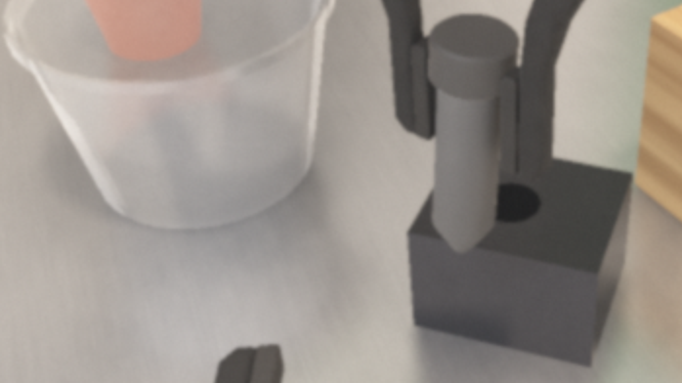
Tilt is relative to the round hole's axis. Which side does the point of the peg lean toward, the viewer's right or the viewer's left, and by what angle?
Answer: The viewer's left, 3.9°
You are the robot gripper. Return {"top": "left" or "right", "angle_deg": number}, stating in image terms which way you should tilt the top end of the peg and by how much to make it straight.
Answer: {"top": "left", "angle_deg": 3.9}
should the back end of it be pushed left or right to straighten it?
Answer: left
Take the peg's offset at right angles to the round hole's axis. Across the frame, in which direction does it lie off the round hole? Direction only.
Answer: left
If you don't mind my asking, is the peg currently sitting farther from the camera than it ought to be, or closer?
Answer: closer
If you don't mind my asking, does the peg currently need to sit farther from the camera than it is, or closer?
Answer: farther
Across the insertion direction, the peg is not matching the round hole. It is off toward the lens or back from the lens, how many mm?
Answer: Toward the lens, 10.1 mm.
